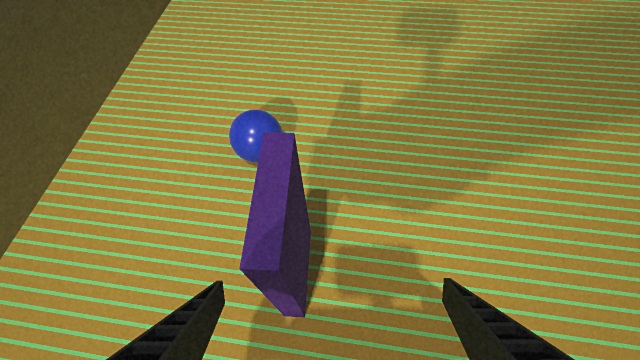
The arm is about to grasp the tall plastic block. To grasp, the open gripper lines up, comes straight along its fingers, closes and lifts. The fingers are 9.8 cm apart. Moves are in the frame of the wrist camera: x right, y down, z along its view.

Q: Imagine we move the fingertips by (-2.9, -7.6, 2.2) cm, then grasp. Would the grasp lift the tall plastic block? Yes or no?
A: Yes
